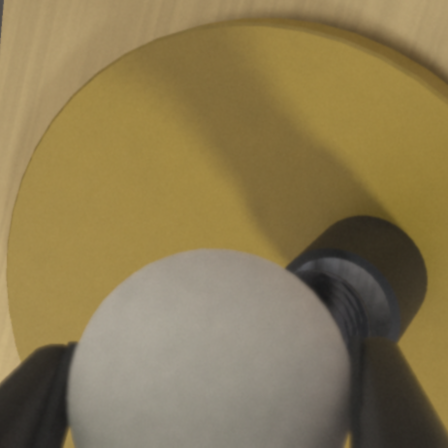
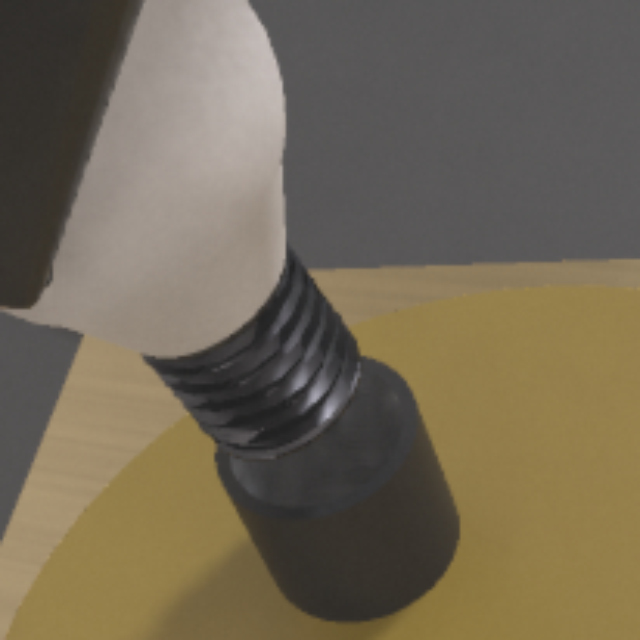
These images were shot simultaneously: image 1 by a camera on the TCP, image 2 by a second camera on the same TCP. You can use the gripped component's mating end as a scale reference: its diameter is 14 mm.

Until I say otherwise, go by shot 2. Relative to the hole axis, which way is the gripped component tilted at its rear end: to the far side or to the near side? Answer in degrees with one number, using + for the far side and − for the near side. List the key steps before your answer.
If it were straight, the gripped component would be seen about 44° from end-on
It's seen about 47° from end-on
Its rear end leans 47 - 44 = 3° to the far side, so its leading end points to the near side
=> 3
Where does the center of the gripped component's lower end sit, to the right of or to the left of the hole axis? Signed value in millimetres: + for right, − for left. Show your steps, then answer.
Leading end at [285, 392], hole at [314, 434]
Gap along the axis ≈ 5.8 mm
Pushed straight in, it lands at [306, 437]
Its miss has a component of 9.1 px left
Scale that way ≈ 12.46 px/mm
Offset = 9.1 / 12.46 = 0.7 mm
=> -0.7
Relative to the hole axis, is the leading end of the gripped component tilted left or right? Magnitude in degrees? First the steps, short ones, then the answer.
Leading end at [285, 392]
20 mm back along its center line: [159, 227]
If it were straight, that would be at [201, 213]
The difference has a component of 43.5 px left
At about 14.25 px/mm, that's 43.5 / 14.25 = 3.1 mm
Its rear end leans asin(3.1 / 20) = 9° that way, so its leading end points right
=> right, 9°
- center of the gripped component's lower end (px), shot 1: [318, 324]
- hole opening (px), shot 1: [335, 312]
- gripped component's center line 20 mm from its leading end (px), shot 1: [254, 365]
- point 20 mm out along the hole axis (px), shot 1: [279, 378]
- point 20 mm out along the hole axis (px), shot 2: [236, 265]
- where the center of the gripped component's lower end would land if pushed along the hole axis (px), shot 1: [333, 307]
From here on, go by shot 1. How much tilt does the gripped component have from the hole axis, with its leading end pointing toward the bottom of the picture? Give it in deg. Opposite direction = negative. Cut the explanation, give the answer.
9
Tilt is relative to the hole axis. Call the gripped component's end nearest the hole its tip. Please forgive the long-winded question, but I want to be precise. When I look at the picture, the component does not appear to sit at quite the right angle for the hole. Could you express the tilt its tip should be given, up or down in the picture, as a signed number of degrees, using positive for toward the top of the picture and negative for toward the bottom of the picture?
+9°
